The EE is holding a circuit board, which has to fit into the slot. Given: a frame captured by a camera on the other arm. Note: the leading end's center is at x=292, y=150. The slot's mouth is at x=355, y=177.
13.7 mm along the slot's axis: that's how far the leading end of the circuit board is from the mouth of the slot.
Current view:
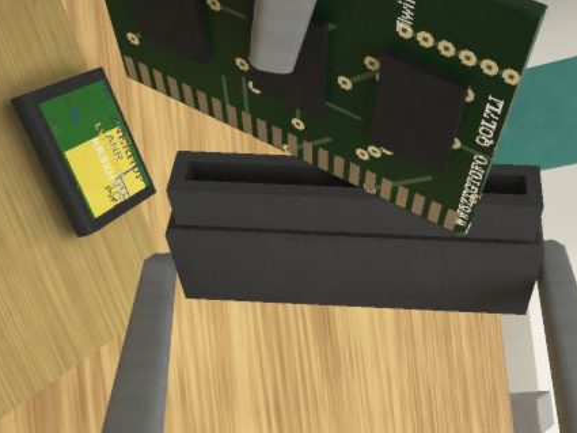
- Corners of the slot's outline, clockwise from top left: x=189, y=161, x=525, y=175, x=527, y=194, x=184, y=180
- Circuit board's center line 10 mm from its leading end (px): x=290, y=90
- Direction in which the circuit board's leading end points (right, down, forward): [-0.07, 0.45, 0.89]
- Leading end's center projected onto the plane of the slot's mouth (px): x=300, y=227
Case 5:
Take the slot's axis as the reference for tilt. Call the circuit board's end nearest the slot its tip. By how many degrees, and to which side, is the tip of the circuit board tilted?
3° to the left
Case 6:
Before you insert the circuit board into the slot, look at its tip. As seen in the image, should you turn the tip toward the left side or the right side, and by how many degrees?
The right side, 3 degrees
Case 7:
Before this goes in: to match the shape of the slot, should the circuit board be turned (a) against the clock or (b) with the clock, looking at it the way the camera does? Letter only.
a
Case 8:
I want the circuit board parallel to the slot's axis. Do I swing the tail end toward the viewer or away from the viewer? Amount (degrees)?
Away, 9°
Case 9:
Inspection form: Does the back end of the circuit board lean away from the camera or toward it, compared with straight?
The back end leans 9° toward the camera.
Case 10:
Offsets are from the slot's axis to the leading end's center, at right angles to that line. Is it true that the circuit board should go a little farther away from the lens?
Yes
